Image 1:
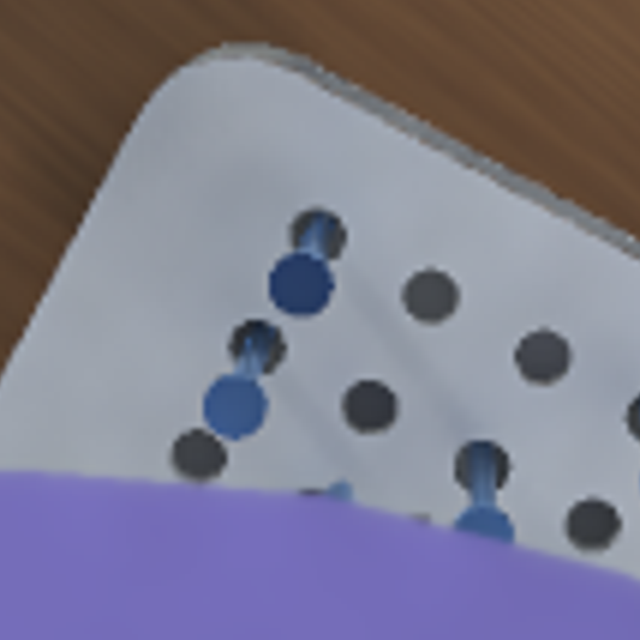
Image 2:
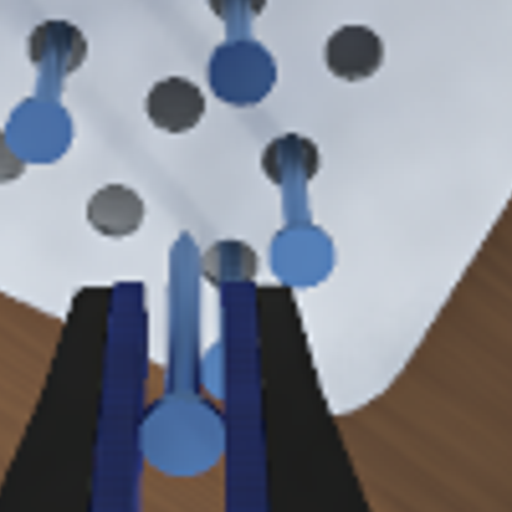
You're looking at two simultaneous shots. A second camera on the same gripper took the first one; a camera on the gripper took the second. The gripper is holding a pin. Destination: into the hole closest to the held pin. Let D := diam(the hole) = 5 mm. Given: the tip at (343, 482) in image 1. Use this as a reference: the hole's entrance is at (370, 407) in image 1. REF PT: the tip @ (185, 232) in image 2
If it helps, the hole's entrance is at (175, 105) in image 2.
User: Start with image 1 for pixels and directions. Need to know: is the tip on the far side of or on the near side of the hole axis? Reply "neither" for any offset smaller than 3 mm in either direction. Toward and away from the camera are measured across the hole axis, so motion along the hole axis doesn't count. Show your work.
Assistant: Image 1: tip at (343, 482), hole at (370, 407)
Image 2: tip at (185, 232), hole at (175, 105)
Let g be the gap along the axis, d the offset away from image 1's camera, and s the offset to the right in image 1
s ≈ -1.1 mm
In image 1 it looks 5.8 mm out along the axis: 0.29 g + 0.96 d + 0.01 s = 5.8
In image 2 it looks 9.1 mm out along the axis: 0.38 g - 0.92 d - 0.11 s = 9.1
Solving: g = 22.1 mm, d = -0.6 mm
So: neither
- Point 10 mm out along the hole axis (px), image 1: (364, 443)
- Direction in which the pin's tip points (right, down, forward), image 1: [0.00, -0.15, 0.99]
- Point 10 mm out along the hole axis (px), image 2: (173, 153)
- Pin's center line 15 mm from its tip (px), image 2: (183, 336)
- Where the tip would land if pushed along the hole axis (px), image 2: (187, 113)
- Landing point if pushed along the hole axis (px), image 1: (358, 398)
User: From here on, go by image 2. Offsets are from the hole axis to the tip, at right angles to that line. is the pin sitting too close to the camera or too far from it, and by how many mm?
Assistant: too far from the camera, 0.7 mm
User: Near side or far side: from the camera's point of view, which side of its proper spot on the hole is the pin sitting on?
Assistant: Far side
